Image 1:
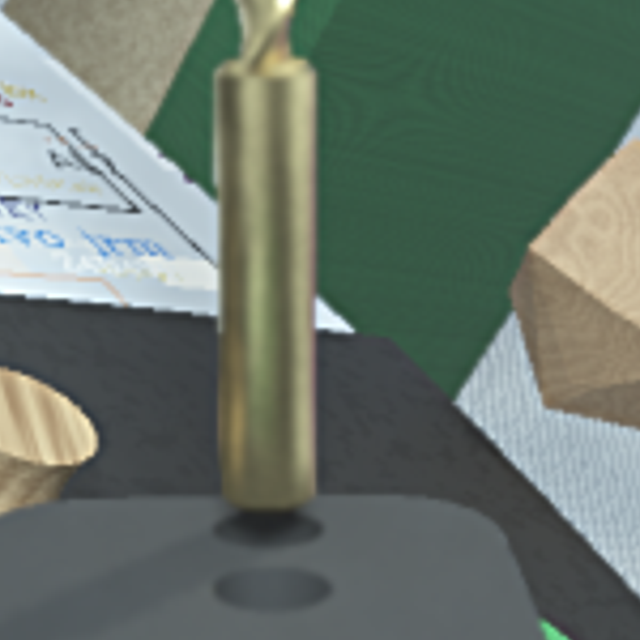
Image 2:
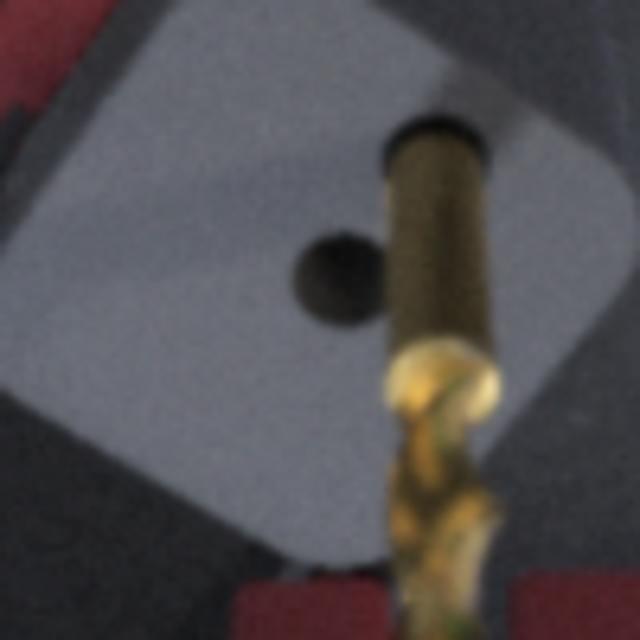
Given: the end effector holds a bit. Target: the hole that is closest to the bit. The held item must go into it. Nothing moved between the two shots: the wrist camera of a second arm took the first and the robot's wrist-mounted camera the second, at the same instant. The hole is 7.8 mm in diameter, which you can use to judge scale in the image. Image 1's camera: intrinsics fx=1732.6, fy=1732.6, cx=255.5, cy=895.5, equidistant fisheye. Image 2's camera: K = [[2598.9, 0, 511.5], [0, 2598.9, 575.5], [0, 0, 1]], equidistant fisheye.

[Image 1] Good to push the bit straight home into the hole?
Yes. It's lined up and straight, so guide it straight in.
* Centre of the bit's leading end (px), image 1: (268, 501)
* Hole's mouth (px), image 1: (268, 528)
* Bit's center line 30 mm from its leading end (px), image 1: (265, 72)
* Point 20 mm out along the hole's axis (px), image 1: (266, 250)
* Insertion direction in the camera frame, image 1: [0.01, 0.84, 0.54]
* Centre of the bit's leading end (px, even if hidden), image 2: (436, 175)
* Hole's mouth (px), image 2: (435, 163)
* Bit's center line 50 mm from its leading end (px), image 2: (447, 574)
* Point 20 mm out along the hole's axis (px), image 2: (439, 294)
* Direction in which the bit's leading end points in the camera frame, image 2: [-0.04, -0.55, 0.83]
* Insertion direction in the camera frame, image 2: [-0.04, -0.55, 0.83]
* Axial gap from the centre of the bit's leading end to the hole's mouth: 2.0 mm
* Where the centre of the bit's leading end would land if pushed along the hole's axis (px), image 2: (435, 163)
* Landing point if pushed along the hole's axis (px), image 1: (268, 528)
